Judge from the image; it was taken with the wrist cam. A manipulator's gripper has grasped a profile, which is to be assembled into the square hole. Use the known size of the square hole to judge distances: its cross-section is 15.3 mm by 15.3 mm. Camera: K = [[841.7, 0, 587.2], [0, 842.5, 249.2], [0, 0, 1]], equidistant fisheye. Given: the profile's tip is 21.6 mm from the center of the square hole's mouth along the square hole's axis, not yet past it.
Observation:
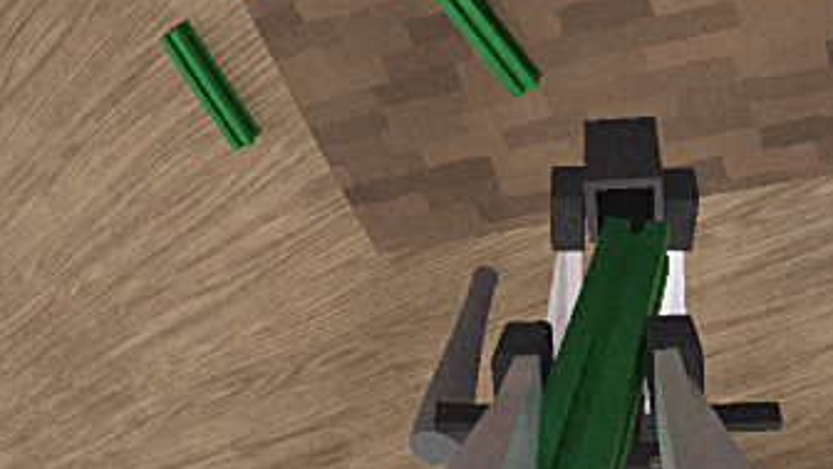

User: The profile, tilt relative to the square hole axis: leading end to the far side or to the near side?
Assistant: Far side

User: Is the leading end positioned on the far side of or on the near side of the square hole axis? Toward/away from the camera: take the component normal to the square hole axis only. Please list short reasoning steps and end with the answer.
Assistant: Leading end at [638, 246], square hole at [625, 211]
Gap along the axis ≈ 21.6 mm
Pushed straight in, it lands at [633, 193]
Its miss has a component of 18.2 px to the near side
Scale that way ≈ 3.09 px/mm
Offset = 18.2 / 3.09 = 5.9 mm
Final answer: Near side

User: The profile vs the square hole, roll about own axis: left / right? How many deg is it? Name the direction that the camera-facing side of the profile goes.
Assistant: Right, 1°

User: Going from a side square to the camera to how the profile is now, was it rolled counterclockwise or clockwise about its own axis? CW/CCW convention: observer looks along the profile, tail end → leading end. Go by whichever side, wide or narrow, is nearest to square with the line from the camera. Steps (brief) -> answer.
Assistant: Across its leading end, its midline runs from [607, 243] to [669, 248]
Square to the camera, that would run from [607, 237] to [668, 254]
So it's rolled about 14° counterclockwise
Final answer: Counterclockwise

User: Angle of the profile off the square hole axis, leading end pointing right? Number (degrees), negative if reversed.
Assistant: 12

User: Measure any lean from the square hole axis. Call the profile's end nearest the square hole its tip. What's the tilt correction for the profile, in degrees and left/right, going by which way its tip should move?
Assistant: 12° left
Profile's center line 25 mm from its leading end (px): [619, 310]
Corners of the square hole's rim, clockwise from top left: [594, 189], [653, 186], [655, 233], [598, 236]
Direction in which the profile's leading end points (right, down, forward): [0.21, -0.56, 0.80]
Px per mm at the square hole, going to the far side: 3.0
